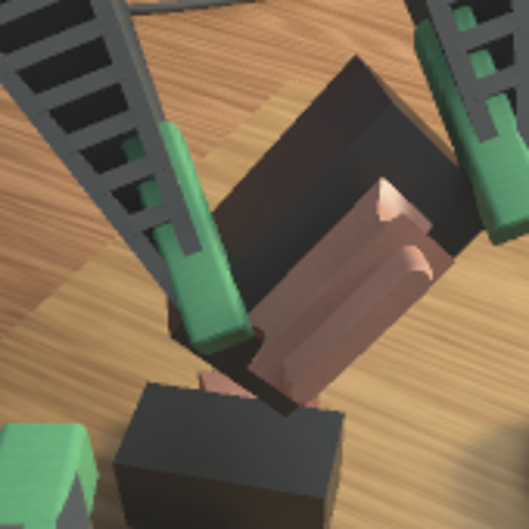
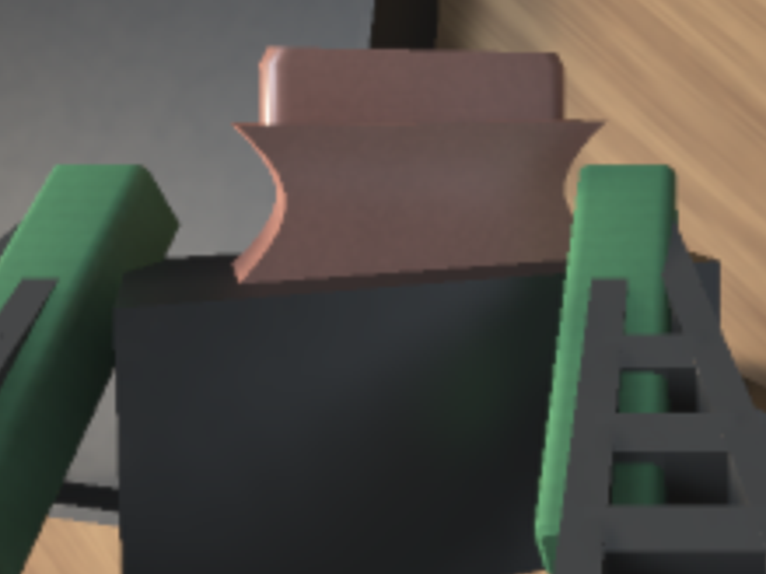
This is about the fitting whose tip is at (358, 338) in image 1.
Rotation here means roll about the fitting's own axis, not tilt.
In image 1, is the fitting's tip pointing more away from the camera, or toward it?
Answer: Toward
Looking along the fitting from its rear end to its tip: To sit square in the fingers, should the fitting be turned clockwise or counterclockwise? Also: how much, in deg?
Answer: 27.2 degrees counterclockwise
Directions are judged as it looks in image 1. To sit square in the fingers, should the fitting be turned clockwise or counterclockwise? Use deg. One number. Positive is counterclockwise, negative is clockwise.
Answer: -27.2
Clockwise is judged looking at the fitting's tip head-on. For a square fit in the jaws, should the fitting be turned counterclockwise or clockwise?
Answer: Clockwise
